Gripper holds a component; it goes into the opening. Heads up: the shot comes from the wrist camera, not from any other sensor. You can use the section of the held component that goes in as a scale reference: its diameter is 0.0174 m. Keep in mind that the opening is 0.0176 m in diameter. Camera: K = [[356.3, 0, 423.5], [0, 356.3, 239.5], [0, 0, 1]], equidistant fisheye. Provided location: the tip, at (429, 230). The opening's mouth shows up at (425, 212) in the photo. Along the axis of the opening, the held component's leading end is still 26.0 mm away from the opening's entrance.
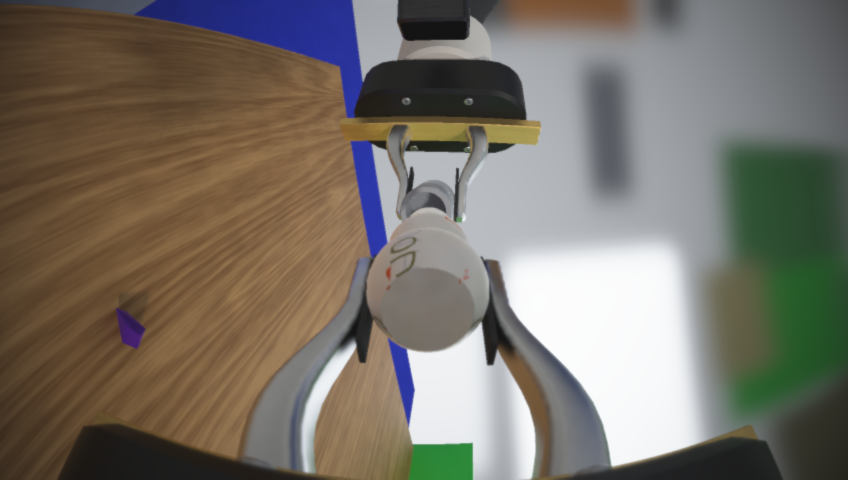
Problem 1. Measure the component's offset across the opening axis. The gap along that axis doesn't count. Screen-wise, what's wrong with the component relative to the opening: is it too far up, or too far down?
It's too far down on the screen.
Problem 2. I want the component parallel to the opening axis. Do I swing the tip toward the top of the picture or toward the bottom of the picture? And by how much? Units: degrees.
1° down
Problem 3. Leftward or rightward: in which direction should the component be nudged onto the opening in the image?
Leftward
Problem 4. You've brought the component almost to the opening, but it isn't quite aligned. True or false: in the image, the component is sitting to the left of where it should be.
False
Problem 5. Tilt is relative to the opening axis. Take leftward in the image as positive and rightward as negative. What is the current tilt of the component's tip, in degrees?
6°
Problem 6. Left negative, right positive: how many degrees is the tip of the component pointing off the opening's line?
-6°
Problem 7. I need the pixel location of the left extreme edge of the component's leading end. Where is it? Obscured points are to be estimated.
(406, 230)
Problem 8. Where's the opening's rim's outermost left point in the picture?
(405, 211)
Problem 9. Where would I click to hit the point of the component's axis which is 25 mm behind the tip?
(428, 250)
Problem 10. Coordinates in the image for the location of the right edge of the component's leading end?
(451, 230)
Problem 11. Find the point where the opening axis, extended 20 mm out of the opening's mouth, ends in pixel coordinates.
(419, 221)
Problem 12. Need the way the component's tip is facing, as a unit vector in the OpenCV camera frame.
[0.02, -0.26, 0.97]
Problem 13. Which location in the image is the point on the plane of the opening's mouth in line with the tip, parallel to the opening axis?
(435, 217)
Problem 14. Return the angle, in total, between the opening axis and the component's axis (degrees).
6
